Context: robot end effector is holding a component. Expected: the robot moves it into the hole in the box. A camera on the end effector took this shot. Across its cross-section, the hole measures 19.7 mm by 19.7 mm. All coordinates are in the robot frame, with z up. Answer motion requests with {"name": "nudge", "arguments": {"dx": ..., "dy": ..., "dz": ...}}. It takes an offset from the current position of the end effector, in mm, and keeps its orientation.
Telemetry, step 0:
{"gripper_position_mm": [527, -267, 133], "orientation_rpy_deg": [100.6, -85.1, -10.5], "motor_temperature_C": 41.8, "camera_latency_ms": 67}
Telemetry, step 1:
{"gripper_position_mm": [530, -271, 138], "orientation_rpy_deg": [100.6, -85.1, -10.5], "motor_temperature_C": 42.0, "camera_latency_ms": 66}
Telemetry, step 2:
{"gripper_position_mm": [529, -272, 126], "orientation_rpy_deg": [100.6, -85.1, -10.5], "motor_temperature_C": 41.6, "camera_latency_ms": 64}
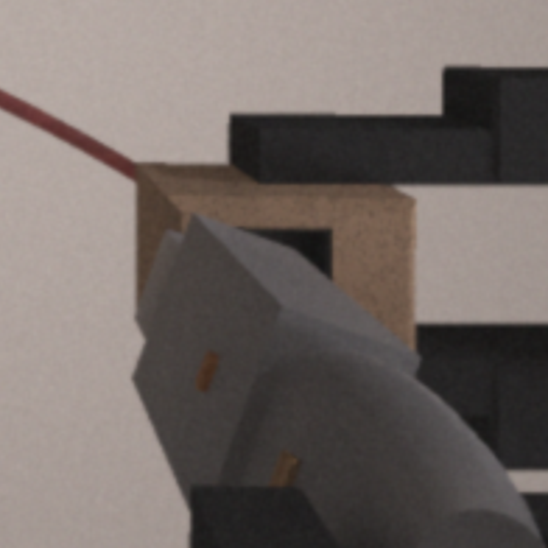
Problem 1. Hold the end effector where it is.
{"name": "nudge", "arguments": {"dx": 0, "dy": 0, "dz": 0}}
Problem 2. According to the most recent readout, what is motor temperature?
41.6 C
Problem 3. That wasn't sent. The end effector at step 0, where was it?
[527, -267, 133]
